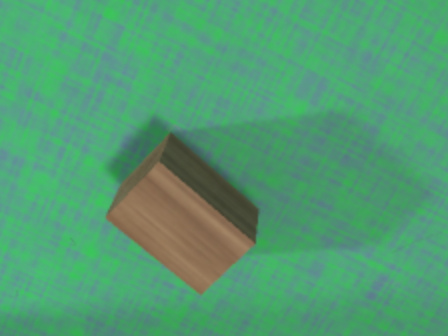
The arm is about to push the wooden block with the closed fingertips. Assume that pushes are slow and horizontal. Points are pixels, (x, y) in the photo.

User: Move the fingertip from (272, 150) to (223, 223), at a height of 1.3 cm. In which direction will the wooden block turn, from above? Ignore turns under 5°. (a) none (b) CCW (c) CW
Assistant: c
